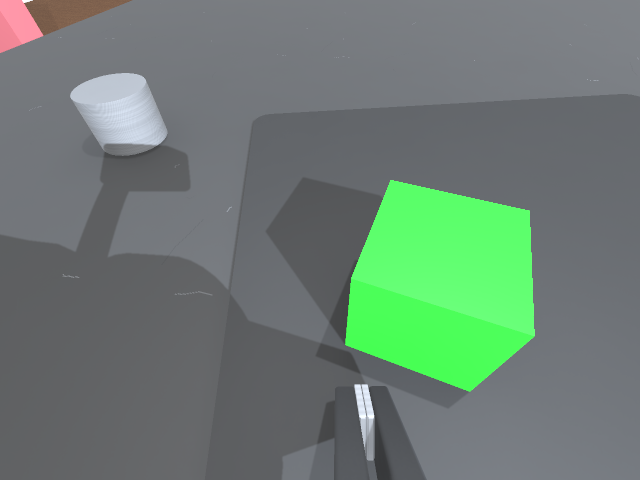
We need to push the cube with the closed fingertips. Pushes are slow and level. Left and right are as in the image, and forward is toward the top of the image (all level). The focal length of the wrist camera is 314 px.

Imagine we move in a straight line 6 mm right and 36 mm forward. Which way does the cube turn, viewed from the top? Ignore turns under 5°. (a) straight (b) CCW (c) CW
c
